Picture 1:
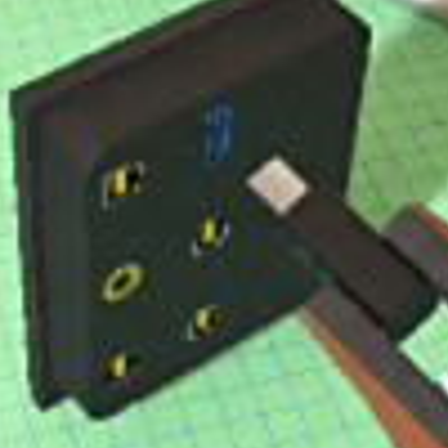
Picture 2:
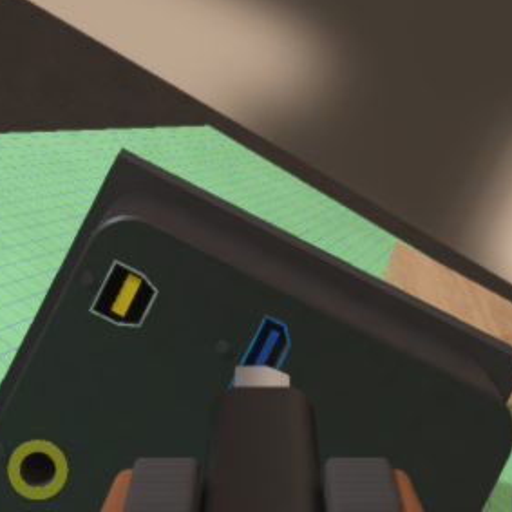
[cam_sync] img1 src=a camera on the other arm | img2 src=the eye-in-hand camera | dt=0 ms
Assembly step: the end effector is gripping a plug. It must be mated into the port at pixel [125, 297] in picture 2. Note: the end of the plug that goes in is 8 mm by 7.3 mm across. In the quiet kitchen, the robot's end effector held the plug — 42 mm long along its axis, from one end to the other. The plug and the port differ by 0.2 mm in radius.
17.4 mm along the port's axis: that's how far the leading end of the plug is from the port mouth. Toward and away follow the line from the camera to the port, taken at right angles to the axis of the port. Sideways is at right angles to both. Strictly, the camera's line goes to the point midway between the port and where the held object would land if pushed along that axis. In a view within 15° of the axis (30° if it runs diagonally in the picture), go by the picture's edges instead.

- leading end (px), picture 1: (267, 176)
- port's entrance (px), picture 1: (122, 183)
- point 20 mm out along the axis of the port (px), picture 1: (183, 246)
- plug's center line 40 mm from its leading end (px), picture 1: (404, 307)
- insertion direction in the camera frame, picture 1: [-0.61, -0.59, 0.53]
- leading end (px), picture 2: (262, 394)
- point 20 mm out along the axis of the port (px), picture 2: (102, 353)
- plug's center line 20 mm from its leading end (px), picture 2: (262, 480)
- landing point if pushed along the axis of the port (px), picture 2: (262, 340)
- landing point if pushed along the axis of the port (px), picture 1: (213, 125)

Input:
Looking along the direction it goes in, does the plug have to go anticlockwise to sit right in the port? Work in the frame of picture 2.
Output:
No

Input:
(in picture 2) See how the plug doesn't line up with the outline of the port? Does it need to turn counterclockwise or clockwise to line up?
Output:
clockwise

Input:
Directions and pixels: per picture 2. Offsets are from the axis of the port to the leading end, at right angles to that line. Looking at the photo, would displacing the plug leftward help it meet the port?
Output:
Yes

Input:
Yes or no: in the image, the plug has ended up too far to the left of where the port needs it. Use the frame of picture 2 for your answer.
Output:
No

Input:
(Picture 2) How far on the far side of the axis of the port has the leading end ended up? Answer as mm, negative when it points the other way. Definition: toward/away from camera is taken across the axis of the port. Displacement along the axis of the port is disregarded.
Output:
2.6
